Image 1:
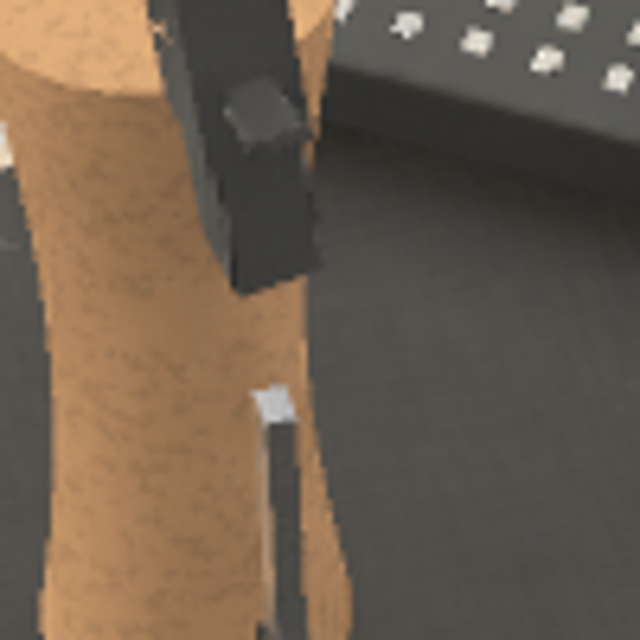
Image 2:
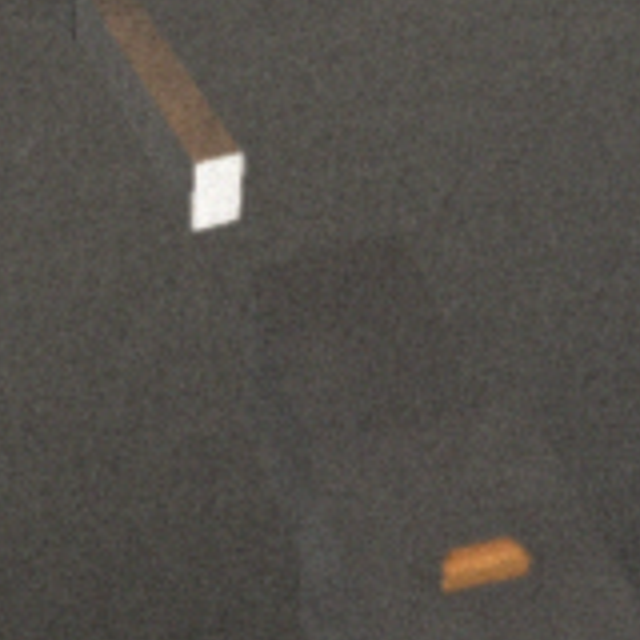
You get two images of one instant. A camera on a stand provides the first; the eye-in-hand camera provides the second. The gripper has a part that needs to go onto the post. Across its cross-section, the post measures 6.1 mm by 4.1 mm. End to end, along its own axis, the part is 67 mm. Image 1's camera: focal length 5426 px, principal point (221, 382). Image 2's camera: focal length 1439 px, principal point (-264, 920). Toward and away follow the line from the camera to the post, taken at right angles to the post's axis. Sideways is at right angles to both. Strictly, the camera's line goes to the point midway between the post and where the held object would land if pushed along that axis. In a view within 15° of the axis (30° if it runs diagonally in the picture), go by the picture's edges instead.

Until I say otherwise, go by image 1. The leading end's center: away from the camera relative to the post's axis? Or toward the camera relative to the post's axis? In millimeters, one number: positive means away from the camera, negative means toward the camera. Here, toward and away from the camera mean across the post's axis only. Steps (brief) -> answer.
Image 1: leading end at (263, 249), post at (274, 404)
Image 2: leading end at (320, 330), post at (217, 192)
Let g be the gap along the axis, d the offset away from image 1's camera, and s the offset to the right in image 1
s ≈ -0.3 mm
In image 1 it looks 19.4 mm out along the axis: 0.69 g + 0.72 d = 19.4
In image 2 it looks 13.4 mm out along the axis: 0.55 g - 0.61 d + 0.57 s = 13.4
Solving: g = 26.4 mm, d = 1.6 mm
Answer: +1.6
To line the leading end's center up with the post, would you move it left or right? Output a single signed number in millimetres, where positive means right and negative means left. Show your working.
Leading end at (263, 249), post at (274, 404)
Gap along the axis ≈ 26.3 mm
Pushed straight on, it lands at (271, 396)
Its miss has a component of 2.7 px left
Scale that way ≈ 7.82 px/mm
Offset = 2.7 / 7.82 = 0.3 mm
Answer: +0.3
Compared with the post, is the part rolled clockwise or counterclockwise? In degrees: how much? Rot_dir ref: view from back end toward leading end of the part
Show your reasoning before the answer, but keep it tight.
Across its leading end, its midline runs from (219, 265) to (307, 233)
Matched to the post, that would run from (218, 262) to (308, 235)
So it's rolled about 5° counterclockwise
Answer: Counterclockwise, 5 degrees
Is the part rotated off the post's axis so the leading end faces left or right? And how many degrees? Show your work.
Leading end at (263, 249)
30 mm back along its center line: (231, 79)
If it were straight, that would be at (253, 71)
The difference has a component of 22.9 px left
At about 8.31 px/mm, that's 22.9 / 8.31 = 2.8 mm
Its back end leans asin(2.8 / 30) = 5° that way, so its leading end points right
Answer: Right, 5 degrees
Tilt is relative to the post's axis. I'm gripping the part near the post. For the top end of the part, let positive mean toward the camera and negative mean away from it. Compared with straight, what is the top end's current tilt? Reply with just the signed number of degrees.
2
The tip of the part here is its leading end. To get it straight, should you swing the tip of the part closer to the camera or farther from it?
closer
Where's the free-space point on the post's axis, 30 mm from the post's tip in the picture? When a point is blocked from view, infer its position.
(265, 237)
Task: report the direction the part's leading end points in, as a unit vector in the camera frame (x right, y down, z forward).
[0.13, 0.66, 0.73]
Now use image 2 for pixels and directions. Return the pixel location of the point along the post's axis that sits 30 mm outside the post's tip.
(333, 373)
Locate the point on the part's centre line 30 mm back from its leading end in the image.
(431, 582)
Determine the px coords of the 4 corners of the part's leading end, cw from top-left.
(240, 272), (404, 226), (394, 384), (244, 421)
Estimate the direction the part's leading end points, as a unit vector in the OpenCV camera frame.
[-0.01, -0.81, 0.59]
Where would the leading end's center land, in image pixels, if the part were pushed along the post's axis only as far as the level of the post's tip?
(218, 174)
